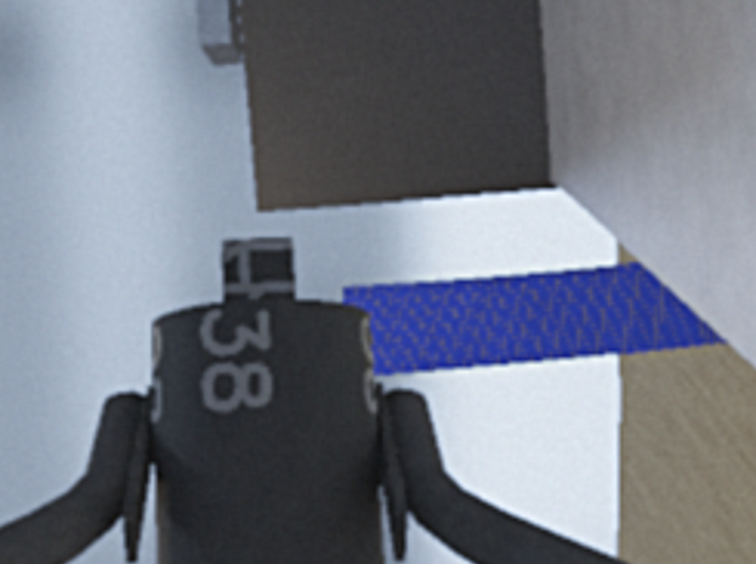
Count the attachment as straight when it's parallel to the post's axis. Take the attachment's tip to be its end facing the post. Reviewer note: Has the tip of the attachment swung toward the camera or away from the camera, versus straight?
The tip has swung 11.8° away from the camera.

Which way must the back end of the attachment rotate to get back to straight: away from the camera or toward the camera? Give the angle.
Away from the camera, 11.8°

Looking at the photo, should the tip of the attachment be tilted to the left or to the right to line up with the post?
To the left.

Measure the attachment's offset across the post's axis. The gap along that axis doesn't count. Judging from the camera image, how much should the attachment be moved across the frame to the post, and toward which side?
2.3 mm toward the left

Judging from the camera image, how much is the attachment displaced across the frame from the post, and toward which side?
2.3 mm toward the right

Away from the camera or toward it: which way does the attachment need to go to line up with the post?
toward

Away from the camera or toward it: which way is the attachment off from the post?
away

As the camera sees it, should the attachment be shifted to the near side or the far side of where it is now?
the near side
